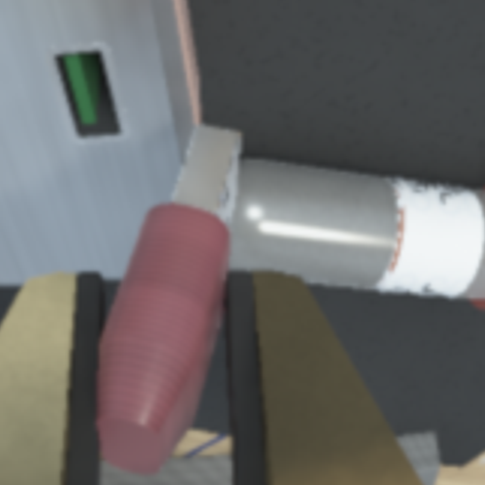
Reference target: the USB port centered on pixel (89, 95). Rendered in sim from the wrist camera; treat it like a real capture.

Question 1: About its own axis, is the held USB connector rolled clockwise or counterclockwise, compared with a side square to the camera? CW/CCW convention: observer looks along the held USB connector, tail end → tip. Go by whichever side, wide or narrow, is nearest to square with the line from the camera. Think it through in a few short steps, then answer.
Across its tip, its midline runs from [195, 160] to [238, 168]
Square to the camera, that would run from [195, 158] to [237, 170]
So it's rolled about 9° counterclockwise
So: Counterclockwise

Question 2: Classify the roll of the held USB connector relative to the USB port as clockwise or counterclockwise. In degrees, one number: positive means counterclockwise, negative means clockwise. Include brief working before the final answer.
Across its tip, its midline runs from [195, 160] to [238, 168]
Matched to the USB port, that would run from [195, 162] to [238, 166]
So it's rolled about 7° clockwise
So: -7

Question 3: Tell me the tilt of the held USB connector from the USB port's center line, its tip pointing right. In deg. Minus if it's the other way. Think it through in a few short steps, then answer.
Tip at [216, 164]
30 mm back along its center line: [136, 425]
If it were straight, that would be at [230, 430]
The difference has a component of 93.6 px left
At about 11.89 px/mm, that's 93.6 / 11.89 = 7.9 mm
Its tail end leans asin(7.9 / 30) = 15° that way, so its tip points right
So: 15

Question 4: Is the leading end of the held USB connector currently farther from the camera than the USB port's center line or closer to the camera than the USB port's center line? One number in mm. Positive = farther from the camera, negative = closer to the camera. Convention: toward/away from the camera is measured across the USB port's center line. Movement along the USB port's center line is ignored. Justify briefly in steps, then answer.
Tip at [216, 164], USB port at [89, 95]
Gap along the axis ≈ 3.4 mm
Pushed straight in, it lands at [215, 140]
Its miss has a component of 44.2 px farther from the camera
Scale that way ≈ 6.64 px/mm
Offset = 44.2 / 6.64 = 6.7 mm
So: 6.7

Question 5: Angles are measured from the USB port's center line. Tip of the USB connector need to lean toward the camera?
No

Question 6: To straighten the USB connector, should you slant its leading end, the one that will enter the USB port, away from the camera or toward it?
away
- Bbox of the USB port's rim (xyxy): [53, 49, 122, 138]
